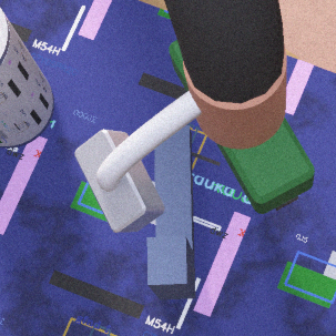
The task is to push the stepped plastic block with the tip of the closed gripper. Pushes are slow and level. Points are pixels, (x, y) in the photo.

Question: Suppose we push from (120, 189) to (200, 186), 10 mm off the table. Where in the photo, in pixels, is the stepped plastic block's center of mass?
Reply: (173, 233)

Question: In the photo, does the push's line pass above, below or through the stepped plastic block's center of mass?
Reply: Above it

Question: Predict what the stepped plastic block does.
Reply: It slides, and turns clockwise by about 35° (seen from above).
